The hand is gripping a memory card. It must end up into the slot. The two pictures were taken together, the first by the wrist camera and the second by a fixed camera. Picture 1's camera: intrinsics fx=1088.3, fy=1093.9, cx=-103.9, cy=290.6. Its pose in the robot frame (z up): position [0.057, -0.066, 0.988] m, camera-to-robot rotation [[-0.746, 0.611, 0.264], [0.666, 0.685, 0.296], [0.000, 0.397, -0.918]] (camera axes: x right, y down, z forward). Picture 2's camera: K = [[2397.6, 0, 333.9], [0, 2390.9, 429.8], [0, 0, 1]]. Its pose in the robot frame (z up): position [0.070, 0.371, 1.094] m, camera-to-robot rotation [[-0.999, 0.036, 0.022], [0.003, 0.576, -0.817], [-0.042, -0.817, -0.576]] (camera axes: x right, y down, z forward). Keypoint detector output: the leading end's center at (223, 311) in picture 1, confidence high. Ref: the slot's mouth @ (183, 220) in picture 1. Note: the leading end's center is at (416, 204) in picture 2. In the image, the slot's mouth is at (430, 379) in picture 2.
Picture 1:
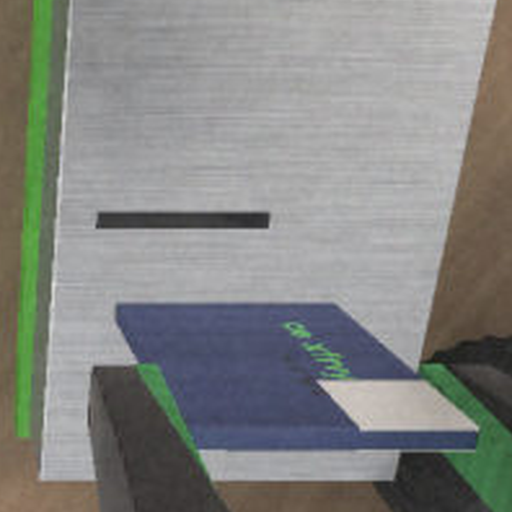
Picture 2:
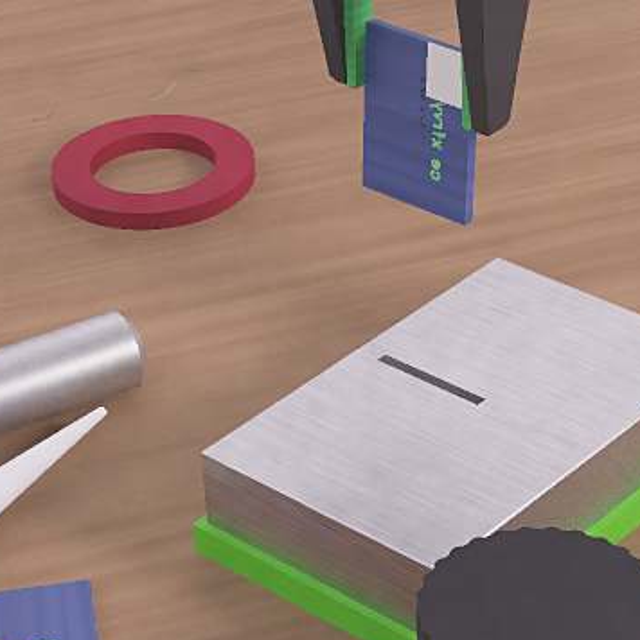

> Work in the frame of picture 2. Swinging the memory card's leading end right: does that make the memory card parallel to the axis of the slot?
yes
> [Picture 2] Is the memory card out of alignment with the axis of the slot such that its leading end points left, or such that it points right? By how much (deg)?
3° left
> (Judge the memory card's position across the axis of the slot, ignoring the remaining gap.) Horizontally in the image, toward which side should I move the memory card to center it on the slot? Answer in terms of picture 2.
The right.
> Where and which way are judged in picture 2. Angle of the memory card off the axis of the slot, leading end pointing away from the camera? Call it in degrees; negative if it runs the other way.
-4
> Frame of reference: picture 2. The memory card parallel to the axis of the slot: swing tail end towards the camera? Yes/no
yes
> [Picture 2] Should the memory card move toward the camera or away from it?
toward
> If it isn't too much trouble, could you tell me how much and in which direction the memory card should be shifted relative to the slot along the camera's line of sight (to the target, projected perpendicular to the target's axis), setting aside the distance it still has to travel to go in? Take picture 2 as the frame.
4 mm toward the camera
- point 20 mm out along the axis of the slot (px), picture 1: (222, 275)
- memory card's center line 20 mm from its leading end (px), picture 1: (284, 382)
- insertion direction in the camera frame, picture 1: [0.00, -0.40, 0.92]
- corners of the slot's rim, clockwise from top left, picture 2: (376, 360), (385, 354), (486, 399), (477, 405)
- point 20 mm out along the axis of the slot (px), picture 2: (428, 288)
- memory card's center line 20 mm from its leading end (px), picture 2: (420, 101)
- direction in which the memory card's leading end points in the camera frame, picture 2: [-0.02, 0.86, 0.52]
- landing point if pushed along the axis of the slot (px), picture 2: (420, 366)
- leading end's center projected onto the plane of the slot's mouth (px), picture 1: (154, 206)
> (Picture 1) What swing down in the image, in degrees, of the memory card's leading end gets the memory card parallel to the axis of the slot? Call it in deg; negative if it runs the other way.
-5
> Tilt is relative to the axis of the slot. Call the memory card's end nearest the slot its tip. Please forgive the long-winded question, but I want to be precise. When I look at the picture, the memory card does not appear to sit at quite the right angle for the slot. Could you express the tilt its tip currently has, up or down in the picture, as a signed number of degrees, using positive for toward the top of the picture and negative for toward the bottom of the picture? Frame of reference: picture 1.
-5°
